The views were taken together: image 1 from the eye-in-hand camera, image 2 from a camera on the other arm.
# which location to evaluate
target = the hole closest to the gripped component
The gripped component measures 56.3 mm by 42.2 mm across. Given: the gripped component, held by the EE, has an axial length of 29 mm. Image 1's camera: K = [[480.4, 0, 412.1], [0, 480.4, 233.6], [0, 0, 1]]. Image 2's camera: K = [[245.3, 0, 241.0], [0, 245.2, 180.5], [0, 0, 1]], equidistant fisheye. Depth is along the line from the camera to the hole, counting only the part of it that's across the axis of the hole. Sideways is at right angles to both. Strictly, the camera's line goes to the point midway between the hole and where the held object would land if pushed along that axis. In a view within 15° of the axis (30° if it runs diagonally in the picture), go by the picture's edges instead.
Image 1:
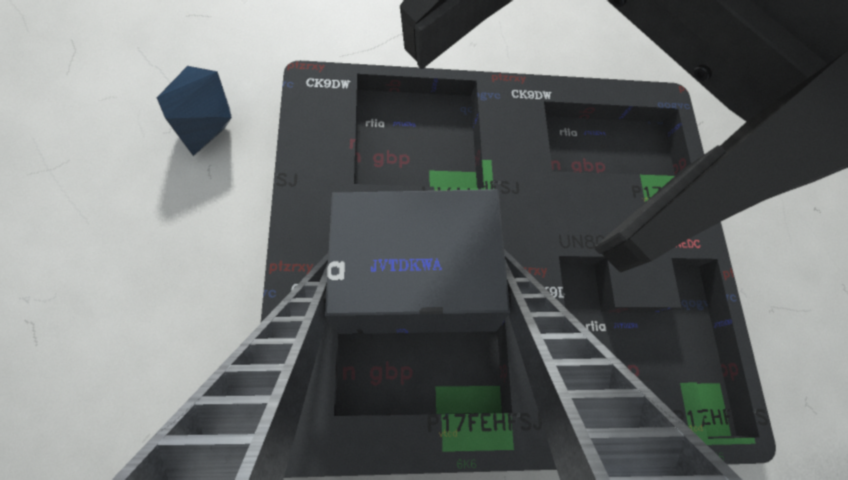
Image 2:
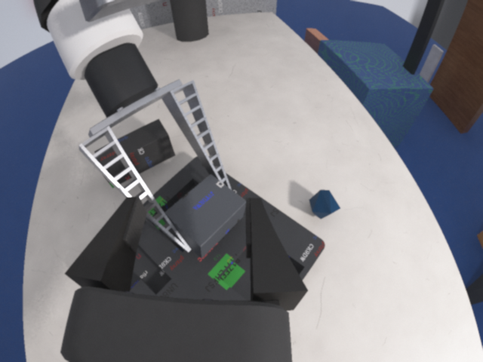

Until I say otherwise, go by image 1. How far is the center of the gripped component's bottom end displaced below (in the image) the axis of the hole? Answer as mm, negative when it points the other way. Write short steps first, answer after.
Leading end at (416, 276), hole at (423, 343)
Gap along the axis ≈ 6.2 mm
Pushed straight in, it lands at (414, 280)
Its miss has a component of 62.1 px up in the image
Scale that way ≈ 2.62 px/mm
Offset = 62.1 / 2.62 = 23.7 mm
Final answer: -23.7
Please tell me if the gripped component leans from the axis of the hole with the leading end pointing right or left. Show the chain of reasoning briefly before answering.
Leading end at (416, 276)
20 mm back along its center line: (416, 258)
If it were straight, that would be at (423, 261)
The difference has a component of 7.1 px left
At about 2.95 px/mm, that's 7.1 / 2.95 = 2.4 mm
Its back end leans asin(2.4 / 20) = 7° that way, so its leading end points right
Final answer: Right
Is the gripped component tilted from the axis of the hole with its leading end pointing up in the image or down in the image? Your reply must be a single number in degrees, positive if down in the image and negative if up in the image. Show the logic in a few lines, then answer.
Leading end at (416, 276)
20 mm back along its center line: (416, 258)
If it were straight, that would be at (423, 261)
The difference has a component of 3.3 px up in the image
At about 2.85 px/mm, that's 3.3 / 2.85 = 1.2 mm
Its back end leans asin(1.2 / 20) = 3° that way, so its leading end points down in the image
Final answer: 3
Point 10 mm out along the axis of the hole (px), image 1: (426, 339)
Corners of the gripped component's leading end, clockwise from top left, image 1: (345, 228), (485, 225), (494, 329), (341, 332)
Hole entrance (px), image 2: (187, 212)
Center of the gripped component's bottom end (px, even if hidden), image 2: (206, 222)
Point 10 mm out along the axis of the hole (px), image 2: (185, 208)
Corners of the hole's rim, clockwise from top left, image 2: (148, 219), (192, 178), (228, 205), (182, 252)
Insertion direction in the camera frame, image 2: [0.00, 0.55, 0.84]
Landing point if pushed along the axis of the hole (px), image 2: (207, 225)
